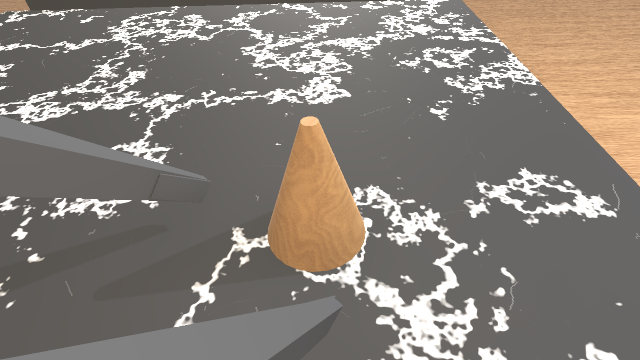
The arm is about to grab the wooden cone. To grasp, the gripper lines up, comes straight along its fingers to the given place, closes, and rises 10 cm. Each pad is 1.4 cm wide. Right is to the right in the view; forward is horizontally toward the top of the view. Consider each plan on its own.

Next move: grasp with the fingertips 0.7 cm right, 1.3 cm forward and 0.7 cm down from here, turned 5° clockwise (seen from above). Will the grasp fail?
Yes.

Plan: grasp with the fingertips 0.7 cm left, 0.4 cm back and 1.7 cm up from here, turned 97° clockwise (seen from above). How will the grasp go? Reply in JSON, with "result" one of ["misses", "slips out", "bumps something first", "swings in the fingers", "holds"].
{"result": "bumps something first"}

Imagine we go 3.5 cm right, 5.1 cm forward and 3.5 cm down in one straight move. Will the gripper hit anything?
Yes

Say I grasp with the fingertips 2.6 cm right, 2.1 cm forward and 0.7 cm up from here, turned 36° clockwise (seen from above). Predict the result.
It's held firmly, and lifts cleanly.

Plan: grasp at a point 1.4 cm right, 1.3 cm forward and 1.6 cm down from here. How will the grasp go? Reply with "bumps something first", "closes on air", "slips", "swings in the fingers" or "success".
bumps something first

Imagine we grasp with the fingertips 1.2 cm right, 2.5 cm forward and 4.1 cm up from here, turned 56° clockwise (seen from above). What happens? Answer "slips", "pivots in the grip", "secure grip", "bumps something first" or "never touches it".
never touches it

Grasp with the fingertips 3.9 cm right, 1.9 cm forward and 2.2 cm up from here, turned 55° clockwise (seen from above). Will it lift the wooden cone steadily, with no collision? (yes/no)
yes

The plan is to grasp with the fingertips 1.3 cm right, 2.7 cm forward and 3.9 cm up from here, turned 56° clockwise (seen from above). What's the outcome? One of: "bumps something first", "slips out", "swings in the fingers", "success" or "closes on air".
closes on air
